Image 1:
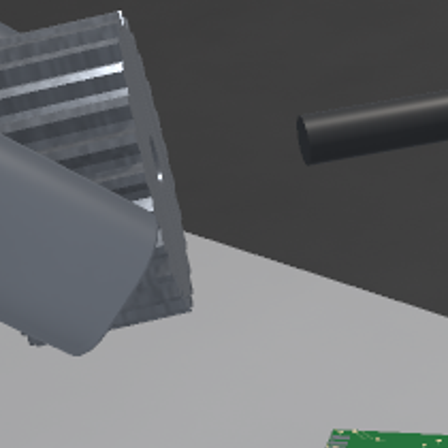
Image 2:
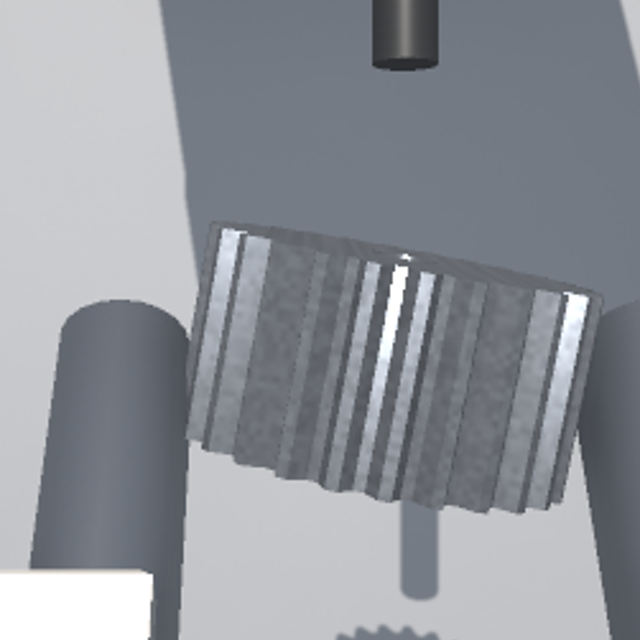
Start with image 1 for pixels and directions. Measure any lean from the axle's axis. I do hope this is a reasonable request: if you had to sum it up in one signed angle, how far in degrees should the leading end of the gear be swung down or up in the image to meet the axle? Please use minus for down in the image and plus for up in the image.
-3°
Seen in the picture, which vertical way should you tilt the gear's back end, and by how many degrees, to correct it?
Up, 3°
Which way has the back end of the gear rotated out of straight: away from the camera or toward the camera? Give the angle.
Away from the camera, 13°
